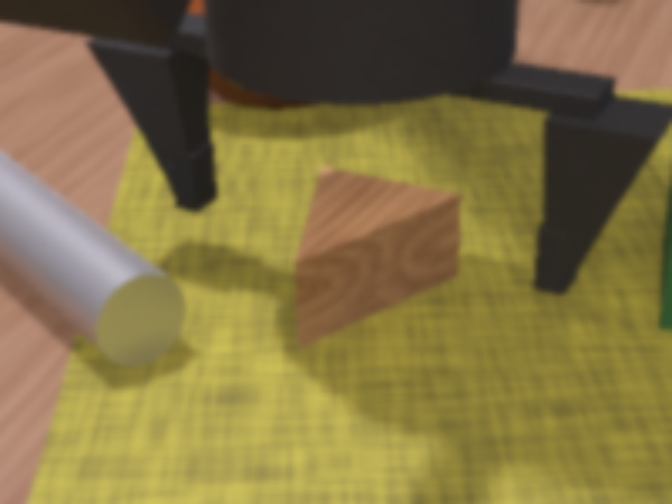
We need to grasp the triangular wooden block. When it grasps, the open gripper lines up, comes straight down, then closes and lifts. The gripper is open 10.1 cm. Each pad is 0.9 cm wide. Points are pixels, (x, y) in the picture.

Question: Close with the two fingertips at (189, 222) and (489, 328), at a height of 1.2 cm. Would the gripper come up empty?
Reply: No
